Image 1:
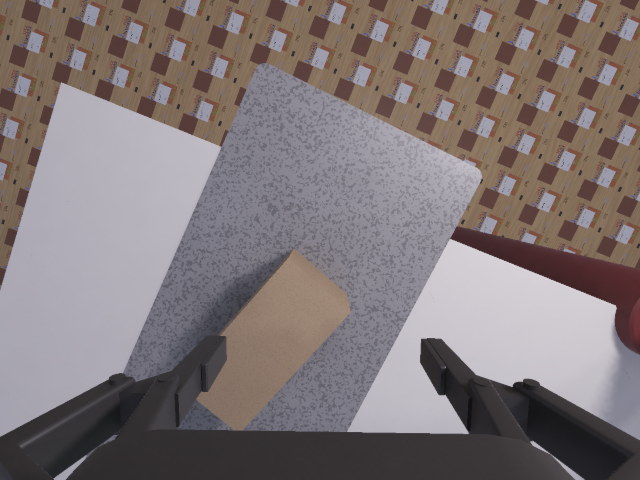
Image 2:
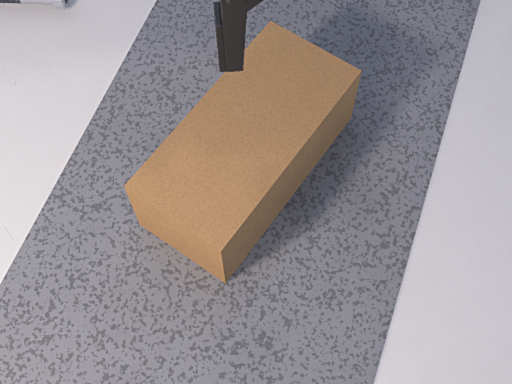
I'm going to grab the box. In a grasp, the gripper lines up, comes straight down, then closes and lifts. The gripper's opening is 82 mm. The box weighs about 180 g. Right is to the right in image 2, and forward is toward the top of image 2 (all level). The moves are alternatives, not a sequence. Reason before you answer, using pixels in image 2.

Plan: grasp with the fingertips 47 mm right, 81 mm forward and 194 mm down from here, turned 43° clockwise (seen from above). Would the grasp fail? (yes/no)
Open fingertips: (200, 112) and (295, 176)
Their height above the table: 37 mm
Way in: clear.
The fingers overlap it by 23 mm from their tips.
Width at the pads: 74 mm
Once gripped, the pads press on it head-on.
Weight: about 180 g
Center of mass: (248, 148), 4 mm horizontally from the middle of where it's gripped
The pads can hold that.
Answer: no

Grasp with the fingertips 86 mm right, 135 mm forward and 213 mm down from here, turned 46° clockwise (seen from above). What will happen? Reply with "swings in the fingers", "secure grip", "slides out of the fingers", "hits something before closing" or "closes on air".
Open fingertips: (258, 64) and (344, 124)
Their height above the table: 18 mm
Way in: clear.
The fingers overlap it by 42 mm from their tips.
Width at the pads: 76 mm
Once gripped, the pads press on it about 5° from head-on.
Weight: about 180 g
Center of mass: (248, 148), 66 mm horizontally from the middle of where it's gripped
The pads can hold that.
Answer: secure grip

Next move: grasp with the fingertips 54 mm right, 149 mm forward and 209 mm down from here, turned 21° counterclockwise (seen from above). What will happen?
Open fingertips: (207, 95) and (305, 54)
Their height above the table: 22 mm
Way in: clear.
The fingers overlap it by 38 mm from their tips.
They meet a corner or a slope.
That's too steep for friction to hold.
Answer: It slips out as the fingers close.
